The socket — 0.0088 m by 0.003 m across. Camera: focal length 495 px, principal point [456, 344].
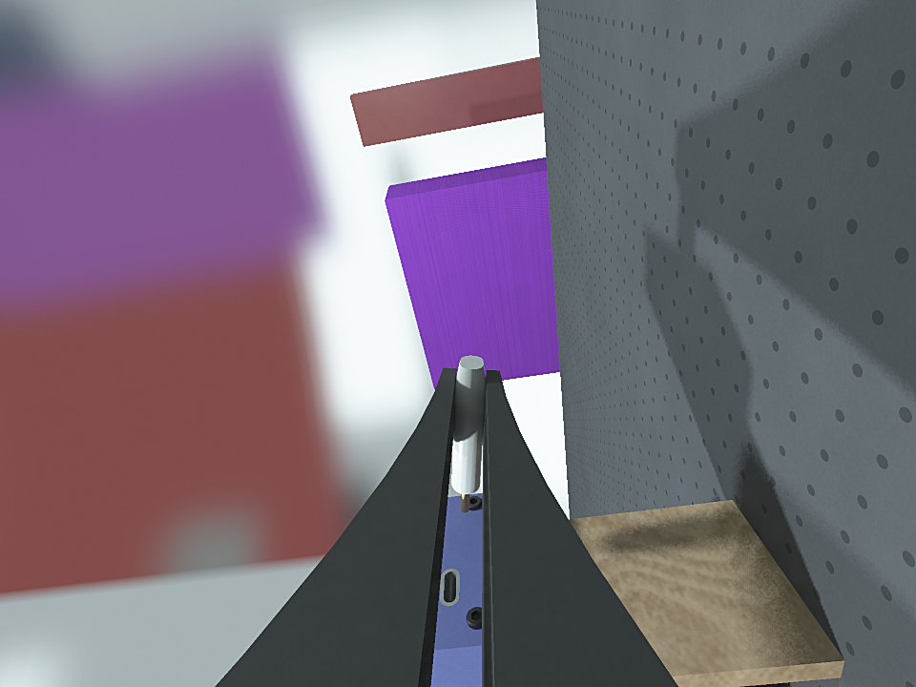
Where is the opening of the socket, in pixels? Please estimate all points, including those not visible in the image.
[450, 586]
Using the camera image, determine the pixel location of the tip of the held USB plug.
[465, 502]
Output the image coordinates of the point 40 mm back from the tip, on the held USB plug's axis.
[471, 373]
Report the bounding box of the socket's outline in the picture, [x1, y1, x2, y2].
[443, 571, 456, 602]
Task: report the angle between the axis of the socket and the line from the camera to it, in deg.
40°
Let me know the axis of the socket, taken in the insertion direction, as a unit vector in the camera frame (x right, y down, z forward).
[0.17, 0.89, 0.41]
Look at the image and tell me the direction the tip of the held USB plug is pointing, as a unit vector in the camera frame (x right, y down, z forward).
[-0.03, 0.92, 0.40]
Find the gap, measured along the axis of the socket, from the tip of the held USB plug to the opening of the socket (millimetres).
7.6 mm
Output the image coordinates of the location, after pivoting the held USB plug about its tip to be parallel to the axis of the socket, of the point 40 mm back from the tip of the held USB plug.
[437, 376]
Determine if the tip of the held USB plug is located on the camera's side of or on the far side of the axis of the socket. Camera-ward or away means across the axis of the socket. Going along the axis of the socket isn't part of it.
far side
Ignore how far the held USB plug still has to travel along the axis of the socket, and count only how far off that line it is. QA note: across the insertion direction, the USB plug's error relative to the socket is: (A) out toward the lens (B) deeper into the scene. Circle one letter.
B
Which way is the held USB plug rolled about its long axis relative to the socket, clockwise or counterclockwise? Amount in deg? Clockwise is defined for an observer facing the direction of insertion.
clockwise, 2°
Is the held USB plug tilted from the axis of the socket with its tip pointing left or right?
left
